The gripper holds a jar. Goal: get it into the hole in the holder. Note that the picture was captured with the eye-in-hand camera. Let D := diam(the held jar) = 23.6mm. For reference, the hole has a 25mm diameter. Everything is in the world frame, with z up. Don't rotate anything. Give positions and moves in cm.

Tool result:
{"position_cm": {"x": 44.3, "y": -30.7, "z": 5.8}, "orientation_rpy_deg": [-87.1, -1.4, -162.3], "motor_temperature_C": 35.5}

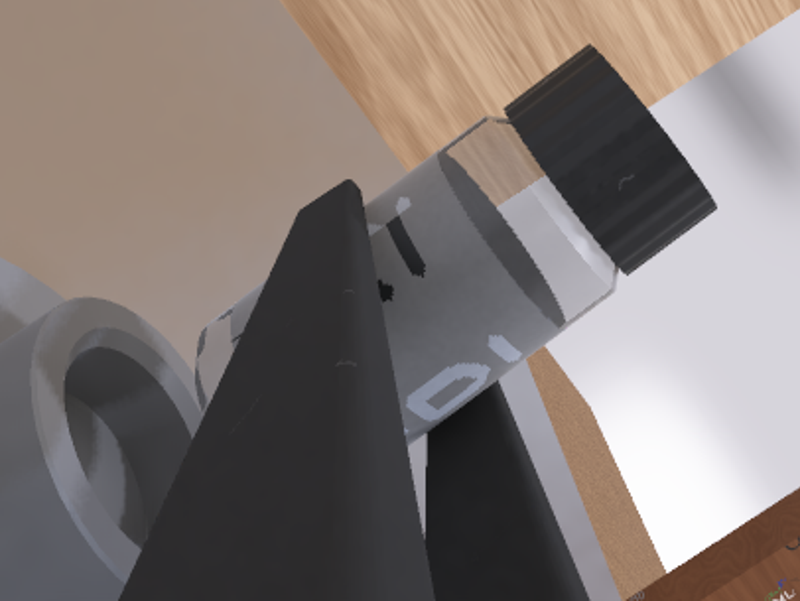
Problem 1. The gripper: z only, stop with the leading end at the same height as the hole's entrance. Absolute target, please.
{"x": 44.3, "y": -30.7, "z": 4.6}
